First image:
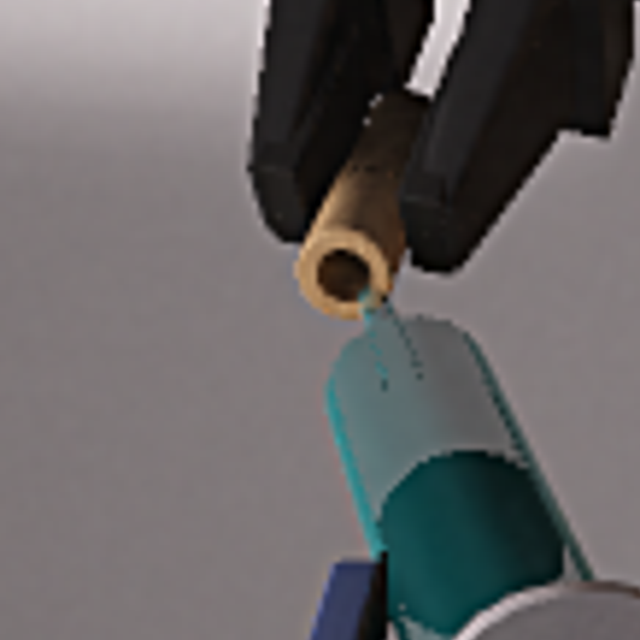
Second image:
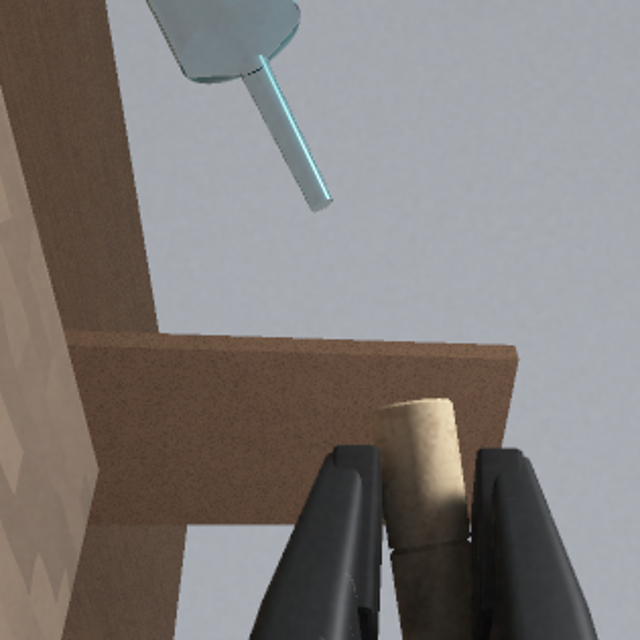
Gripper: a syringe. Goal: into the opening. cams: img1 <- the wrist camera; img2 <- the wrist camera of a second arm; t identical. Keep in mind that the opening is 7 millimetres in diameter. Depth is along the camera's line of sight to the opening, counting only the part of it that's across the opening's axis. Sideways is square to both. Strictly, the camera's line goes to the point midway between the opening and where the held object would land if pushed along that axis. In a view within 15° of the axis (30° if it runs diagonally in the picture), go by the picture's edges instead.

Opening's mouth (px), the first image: (344, 276)
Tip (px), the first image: (373, 300)
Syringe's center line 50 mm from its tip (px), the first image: (473, 554)
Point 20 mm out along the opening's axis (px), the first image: (311, 353)
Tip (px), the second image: (322, 205)
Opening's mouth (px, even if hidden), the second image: (410, 406)
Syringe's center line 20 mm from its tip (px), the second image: (245, 51)
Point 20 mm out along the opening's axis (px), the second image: (388, 259)
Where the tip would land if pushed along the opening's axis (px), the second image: (352, 404)
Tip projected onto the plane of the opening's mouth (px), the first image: (409, 207)
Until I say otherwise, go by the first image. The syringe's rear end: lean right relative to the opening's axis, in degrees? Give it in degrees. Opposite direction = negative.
17
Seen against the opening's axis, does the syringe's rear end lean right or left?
Right
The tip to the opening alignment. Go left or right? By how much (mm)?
Left, 4 mm
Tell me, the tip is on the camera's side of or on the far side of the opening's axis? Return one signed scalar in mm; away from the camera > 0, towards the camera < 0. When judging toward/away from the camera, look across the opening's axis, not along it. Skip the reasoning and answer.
-12
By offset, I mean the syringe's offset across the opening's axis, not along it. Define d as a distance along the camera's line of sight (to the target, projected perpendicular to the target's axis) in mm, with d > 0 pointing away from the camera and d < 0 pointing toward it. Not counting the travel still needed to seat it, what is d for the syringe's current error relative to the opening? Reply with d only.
-12
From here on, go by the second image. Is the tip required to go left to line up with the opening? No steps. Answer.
No
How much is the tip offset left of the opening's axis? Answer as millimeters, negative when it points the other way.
8
